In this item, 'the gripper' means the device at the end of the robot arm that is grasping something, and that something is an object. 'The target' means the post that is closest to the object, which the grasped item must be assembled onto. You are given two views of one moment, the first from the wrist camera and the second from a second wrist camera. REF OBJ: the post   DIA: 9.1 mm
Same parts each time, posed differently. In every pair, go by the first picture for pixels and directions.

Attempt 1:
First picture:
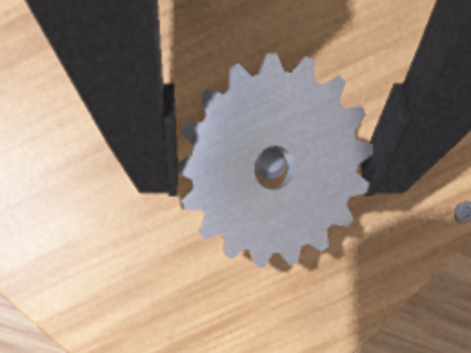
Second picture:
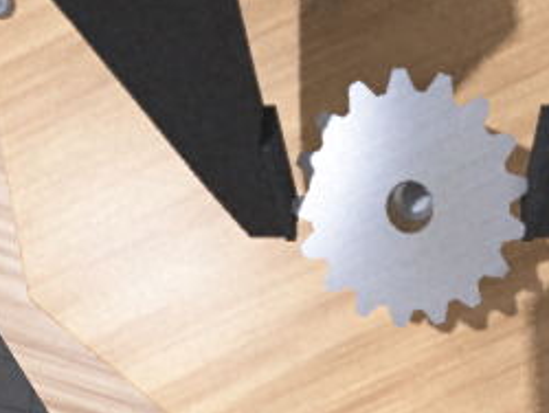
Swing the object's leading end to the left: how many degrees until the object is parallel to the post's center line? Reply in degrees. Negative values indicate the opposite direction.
4
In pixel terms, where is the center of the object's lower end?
(269, 168)
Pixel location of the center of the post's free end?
(272, 158)
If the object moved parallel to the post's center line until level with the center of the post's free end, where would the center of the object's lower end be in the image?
(266, 170)

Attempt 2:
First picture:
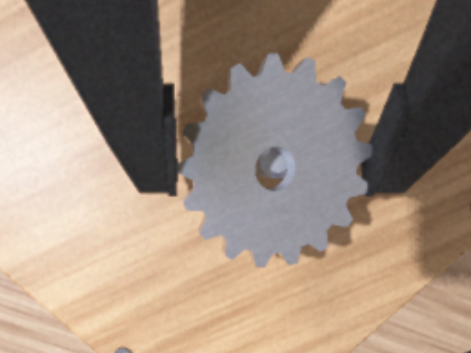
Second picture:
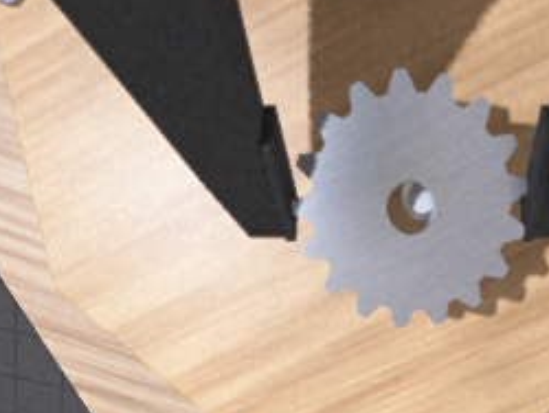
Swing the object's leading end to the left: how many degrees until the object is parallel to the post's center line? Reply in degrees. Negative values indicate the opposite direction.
-2
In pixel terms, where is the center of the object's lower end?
(268, 168)
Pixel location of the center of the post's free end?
(278, 159)
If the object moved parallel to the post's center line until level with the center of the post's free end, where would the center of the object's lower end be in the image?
(267, 168)

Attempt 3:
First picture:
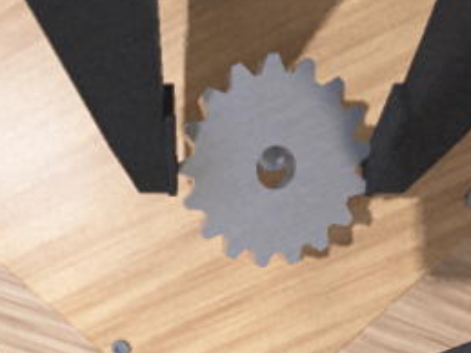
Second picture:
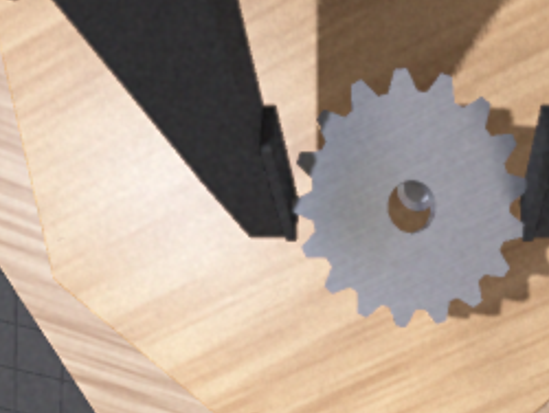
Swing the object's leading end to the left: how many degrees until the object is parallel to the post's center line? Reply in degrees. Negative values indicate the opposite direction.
-5
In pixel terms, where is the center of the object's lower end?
(267, 169)
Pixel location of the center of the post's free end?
(274, 151)
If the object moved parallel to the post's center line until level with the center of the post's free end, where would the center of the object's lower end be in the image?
(264, 169)
